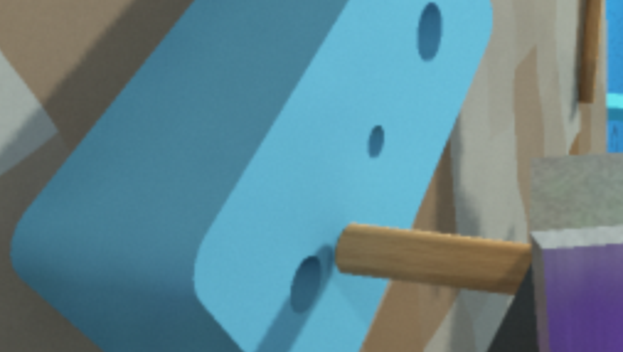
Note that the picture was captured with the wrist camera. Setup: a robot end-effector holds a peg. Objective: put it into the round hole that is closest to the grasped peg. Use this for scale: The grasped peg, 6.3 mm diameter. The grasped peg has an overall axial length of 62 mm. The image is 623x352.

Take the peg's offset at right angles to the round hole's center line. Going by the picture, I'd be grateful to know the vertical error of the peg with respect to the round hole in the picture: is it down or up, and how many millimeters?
Up, 4.8 mm
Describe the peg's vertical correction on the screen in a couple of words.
Move it down
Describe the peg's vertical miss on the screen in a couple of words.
Too far up
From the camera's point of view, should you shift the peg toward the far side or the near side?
The near side
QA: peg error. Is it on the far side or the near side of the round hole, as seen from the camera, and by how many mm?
Far side, 4.8 mm
